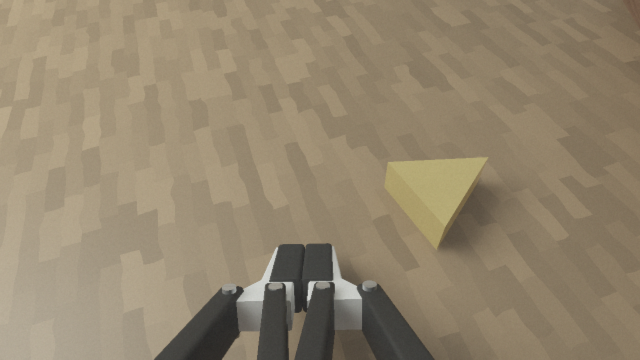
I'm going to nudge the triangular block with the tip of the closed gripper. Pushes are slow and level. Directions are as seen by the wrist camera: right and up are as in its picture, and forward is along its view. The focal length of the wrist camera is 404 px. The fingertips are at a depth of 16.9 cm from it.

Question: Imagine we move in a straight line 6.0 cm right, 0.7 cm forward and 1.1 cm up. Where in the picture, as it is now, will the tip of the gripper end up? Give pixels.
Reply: (445, 230)

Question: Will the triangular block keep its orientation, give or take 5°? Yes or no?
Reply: No

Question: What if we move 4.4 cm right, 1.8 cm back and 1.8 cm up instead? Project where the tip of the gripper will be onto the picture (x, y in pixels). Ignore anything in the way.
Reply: (422, 221)

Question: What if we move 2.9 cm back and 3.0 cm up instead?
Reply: (302, 187)

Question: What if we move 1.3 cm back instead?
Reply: (305, 265)
